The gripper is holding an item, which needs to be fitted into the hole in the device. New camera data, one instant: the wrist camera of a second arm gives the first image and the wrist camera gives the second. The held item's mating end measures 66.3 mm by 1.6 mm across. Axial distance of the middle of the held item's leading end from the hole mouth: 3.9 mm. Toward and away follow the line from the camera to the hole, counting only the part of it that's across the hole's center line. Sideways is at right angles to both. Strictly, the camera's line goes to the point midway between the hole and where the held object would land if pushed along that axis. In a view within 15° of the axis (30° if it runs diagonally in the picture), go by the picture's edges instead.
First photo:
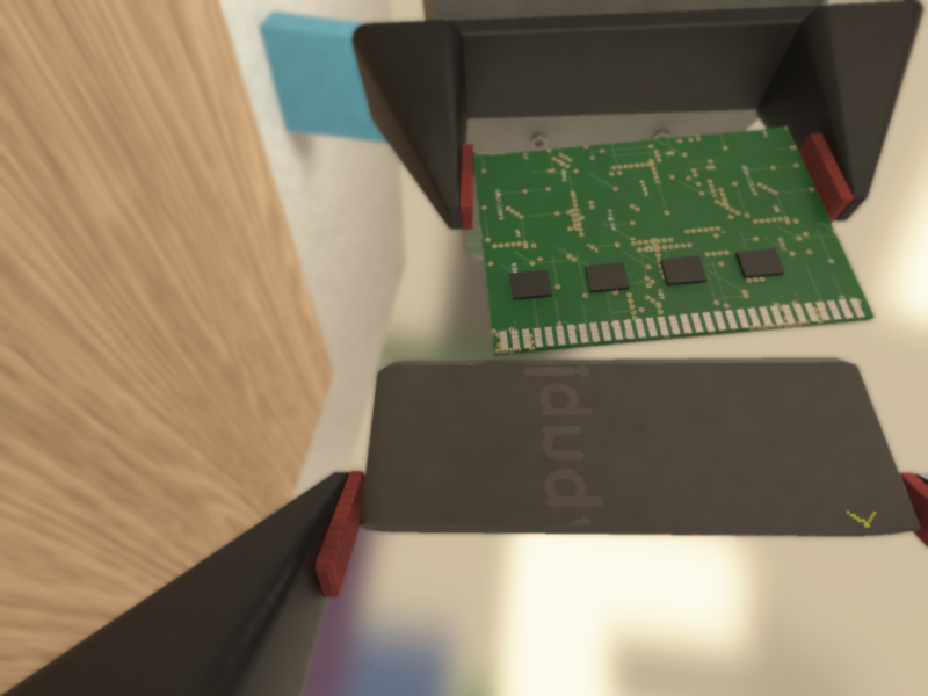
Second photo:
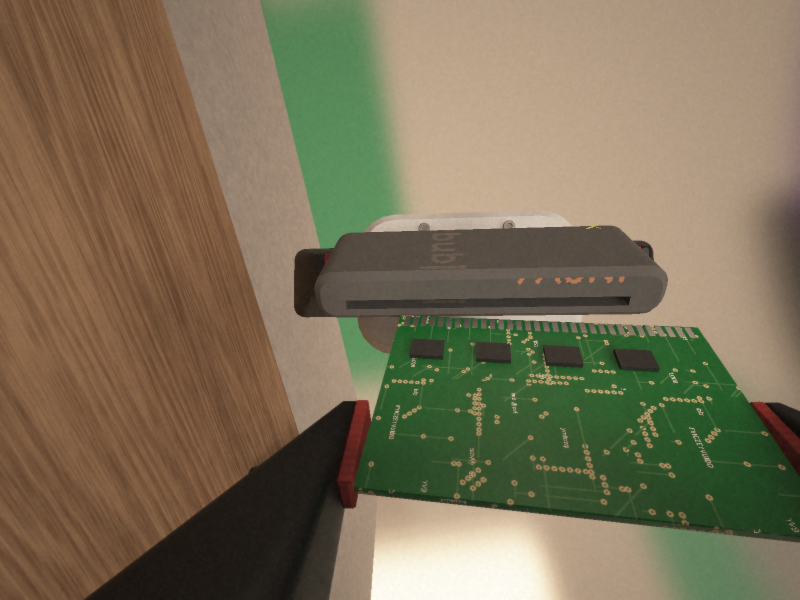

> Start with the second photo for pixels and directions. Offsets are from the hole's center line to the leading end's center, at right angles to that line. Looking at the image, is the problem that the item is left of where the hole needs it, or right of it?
It's right of it.
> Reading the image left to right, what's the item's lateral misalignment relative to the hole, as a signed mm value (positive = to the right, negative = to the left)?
+11.3 mm
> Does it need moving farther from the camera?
No.
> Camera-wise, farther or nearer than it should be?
Farther
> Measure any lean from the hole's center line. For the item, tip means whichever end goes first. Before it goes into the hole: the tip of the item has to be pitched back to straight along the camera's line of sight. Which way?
Away from the lens
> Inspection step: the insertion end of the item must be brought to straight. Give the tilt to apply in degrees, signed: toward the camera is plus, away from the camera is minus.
-2°
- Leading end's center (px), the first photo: (682, 337)
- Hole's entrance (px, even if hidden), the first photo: (606, 366)
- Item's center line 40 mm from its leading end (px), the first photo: (633, 163)
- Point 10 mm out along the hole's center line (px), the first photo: (600, 318)
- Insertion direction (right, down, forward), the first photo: [-0.01, 0.89, -0.46]
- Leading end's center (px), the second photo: (540, 323)
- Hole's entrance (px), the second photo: (484, 303)
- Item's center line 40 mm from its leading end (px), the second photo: (569, 480)
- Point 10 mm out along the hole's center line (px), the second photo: (488, 326)
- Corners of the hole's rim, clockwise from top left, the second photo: (346, 300), (629, 296), (626, 305), (348, 309)
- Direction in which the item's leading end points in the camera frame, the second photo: [0.15, -0.56, 0.81]
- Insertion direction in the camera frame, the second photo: [0.06, -0.51, 0.86]
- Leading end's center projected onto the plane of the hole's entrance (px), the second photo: (537, 314)
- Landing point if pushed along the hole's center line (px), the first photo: (686, 357)
